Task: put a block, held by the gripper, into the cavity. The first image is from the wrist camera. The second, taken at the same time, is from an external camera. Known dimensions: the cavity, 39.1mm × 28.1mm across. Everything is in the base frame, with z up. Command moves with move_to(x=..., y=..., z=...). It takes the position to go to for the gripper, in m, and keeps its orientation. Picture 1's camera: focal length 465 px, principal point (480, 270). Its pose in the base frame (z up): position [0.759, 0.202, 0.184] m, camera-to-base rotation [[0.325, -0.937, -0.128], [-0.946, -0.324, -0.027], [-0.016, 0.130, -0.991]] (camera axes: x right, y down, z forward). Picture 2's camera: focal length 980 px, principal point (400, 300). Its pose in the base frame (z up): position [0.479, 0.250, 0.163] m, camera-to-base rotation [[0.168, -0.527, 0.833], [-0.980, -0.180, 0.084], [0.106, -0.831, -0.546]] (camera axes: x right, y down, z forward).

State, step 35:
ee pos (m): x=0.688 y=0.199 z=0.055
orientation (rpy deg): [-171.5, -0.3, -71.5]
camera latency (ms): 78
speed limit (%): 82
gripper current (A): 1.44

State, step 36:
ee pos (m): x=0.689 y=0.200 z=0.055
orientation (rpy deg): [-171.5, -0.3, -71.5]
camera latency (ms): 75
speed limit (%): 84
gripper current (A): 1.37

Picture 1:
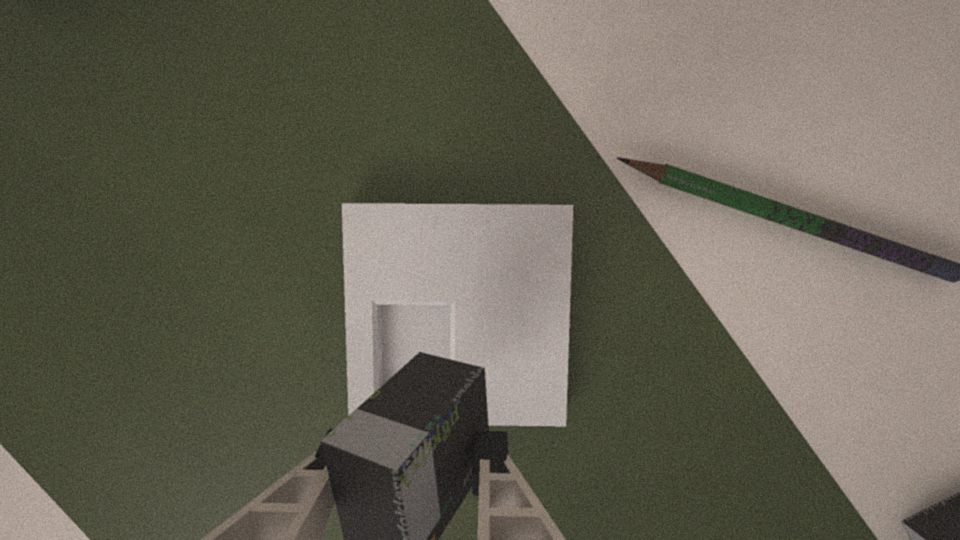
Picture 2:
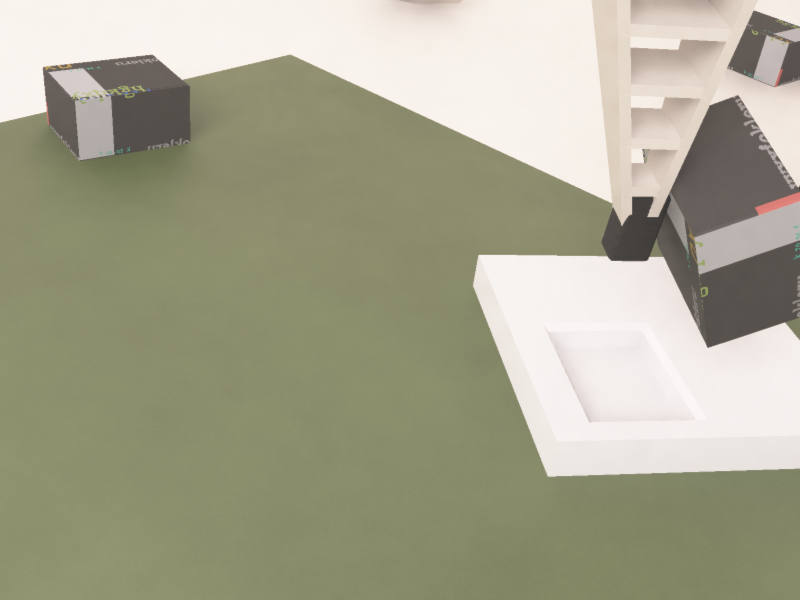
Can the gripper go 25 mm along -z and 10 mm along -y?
move_to(x=0.689, y=0.190, z=0.030)
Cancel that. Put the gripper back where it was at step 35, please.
move_to(x=0.688, y=0.199, z=0.055)
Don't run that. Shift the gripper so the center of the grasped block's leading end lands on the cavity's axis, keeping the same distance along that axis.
move_to(x=0.688, y=0.219, z=0.055)
